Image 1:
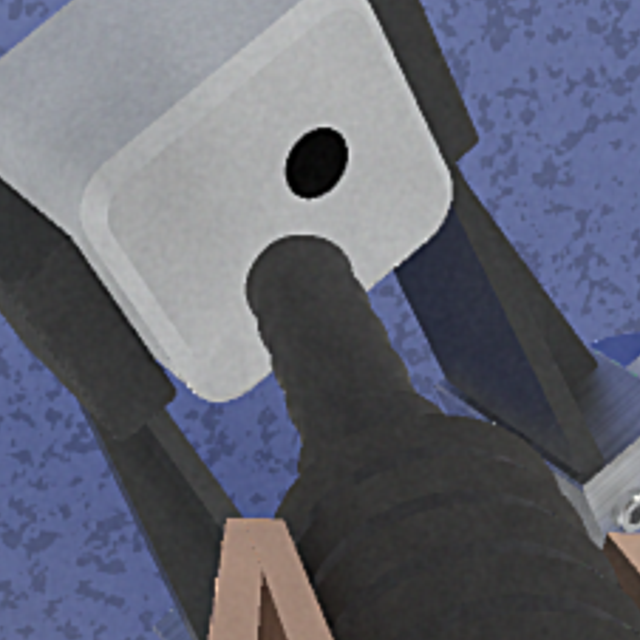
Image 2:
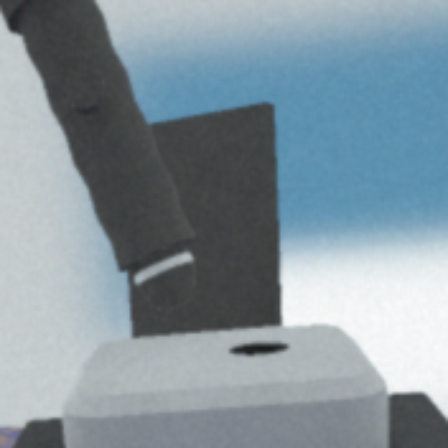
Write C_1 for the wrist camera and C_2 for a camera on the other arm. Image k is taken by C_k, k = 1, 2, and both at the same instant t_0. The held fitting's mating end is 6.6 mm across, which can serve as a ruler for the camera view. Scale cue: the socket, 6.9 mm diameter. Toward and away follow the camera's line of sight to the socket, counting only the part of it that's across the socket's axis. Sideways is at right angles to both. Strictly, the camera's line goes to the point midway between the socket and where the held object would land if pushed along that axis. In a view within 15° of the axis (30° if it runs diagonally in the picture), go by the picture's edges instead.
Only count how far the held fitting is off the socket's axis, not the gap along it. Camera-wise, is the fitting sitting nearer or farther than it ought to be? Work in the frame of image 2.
nearer
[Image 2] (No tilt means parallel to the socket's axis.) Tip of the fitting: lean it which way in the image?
Left
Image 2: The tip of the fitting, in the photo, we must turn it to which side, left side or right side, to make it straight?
left
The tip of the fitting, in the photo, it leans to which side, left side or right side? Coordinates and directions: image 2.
right
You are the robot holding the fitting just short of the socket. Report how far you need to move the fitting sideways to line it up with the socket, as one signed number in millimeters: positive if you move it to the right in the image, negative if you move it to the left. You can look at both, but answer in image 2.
+9 mm
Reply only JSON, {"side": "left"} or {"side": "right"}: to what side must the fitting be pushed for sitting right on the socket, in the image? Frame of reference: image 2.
{"side": "right"}
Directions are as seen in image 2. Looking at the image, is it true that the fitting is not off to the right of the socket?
Yes
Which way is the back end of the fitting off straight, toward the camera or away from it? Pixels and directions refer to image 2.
Away from the camera, by 12°.
